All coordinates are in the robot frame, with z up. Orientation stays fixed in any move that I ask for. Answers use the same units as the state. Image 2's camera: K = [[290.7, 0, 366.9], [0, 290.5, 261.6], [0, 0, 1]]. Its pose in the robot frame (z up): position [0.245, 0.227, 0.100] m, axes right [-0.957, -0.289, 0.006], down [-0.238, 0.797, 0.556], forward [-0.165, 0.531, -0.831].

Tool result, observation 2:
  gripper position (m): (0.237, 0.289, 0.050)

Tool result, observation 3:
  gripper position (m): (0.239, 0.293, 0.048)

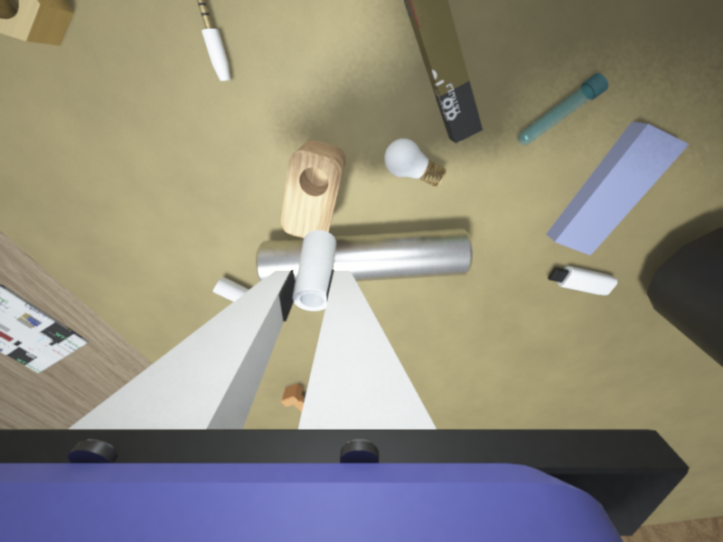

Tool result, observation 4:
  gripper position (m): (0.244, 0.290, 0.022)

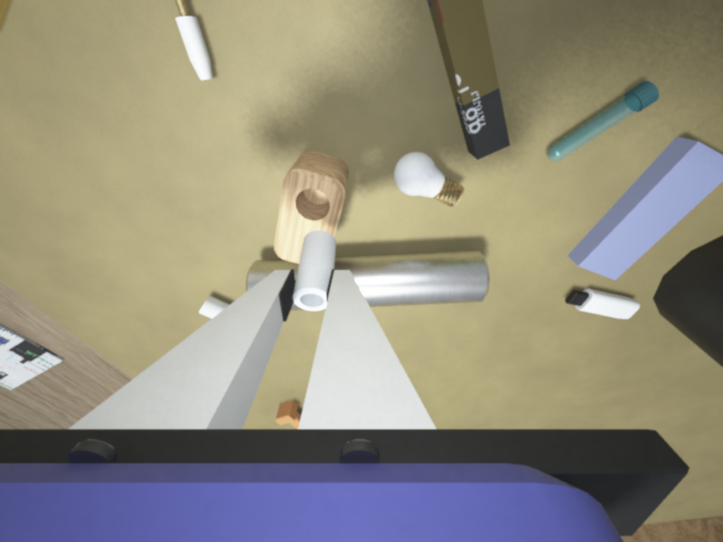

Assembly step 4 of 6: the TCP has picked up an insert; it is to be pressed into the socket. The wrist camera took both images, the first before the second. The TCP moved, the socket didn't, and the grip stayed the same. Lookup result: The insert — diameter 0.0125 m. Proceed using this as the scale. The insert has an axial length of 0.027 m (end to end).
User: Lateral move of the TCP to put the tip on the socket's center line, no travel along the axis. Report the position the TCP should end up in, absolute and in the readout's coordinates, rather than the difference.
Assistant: (0.251, 0.284, 0.022)
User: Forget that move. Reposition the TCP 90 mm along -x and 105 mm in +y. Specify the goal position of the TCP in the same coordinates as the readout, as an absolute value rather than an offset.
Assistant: (0.154, 0.395, 0.022)
